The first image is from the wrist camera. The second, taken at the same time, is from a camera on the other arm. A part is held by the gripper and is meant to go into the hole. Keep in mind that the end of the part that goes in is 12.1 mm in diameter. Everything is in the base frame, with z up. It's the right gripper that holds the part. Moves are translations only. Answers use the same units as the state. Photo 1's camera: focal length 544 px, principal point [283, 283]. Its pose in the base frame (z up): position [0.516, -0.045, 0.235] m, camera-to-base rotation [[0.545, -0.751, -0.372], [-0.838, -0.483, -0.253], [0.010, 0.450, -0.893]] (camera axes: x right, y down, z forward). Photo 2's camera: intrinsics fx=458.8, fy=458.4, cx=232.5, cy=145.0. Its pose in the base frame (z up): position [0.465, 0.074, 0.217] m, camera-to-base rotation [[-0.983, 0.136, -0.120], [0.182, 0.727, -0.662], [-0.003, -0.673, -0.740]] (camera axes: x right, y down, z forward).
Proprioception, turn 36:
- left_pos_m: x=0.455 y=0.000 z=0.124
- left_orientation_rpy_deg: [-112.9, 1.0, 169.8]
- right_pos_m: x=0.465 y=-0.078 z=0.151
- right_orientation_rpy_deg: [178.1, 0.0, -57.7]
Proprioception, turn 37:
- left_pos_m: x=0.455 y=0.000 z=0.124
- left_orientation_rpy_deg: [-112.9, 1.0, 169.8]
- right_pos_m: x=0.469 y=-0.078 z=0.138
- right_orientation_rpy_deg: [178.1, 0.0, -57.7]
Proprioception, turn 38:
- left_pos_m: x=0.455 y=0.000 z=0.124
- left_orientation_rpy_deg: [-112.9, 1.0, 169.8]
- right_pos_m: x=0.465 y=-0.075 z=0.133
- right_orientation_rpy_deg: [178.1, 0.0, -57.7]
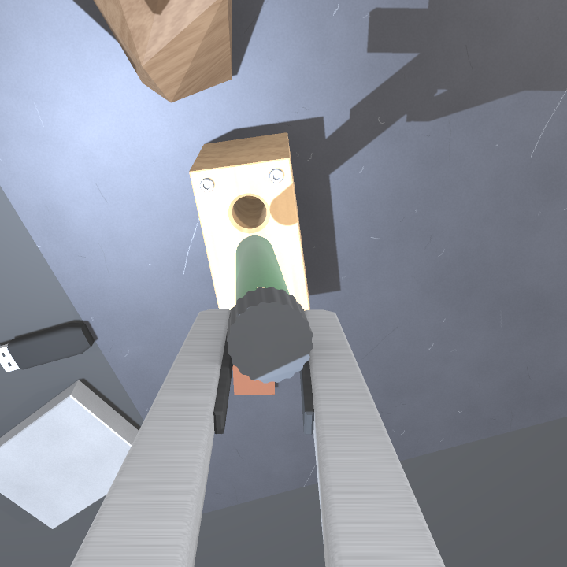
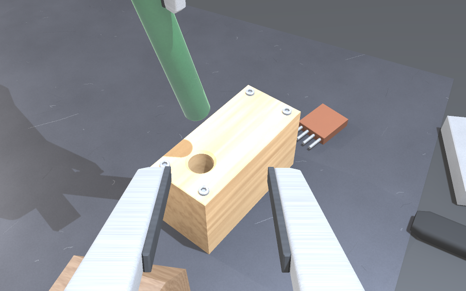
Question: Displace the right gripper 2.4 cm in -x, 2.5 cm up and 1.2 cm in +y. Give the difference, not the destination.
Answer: x=-0.024 y=0.012 z=0.025
